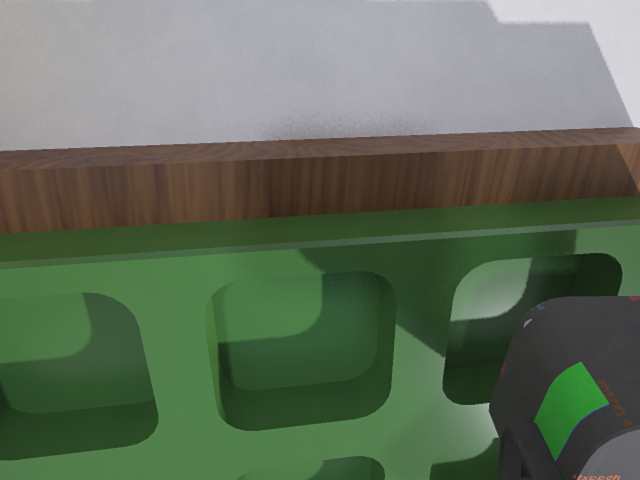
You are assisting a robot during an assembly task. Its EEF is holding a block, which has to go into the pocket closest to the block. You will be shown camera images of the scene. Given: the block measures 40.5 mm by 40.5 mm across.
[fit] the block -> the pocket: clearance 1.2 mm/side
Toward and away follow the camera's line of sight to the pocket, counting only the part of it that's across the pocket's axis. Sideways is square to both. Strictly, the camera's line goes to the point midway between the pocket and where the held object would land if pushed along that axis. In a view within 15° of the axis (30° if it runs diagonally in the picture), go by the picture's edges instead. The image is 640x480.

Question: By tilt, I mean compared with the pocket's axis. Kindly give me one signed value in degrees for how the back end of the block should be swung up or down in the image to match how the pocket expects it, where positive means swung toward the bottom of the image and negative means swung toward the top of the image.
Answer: -12°

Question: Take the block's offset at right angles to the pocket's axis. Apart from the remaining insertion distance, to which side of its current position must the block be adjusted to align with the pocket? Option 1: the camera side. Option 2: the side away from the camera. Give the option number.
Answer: 1

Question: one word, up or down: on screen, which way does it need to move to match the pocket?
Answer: down

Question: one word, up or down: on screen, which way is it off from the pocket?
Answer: up

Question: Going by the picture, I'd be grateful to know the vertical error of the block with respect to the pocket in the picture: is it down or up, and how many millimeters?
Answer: Up, 4.9 mm
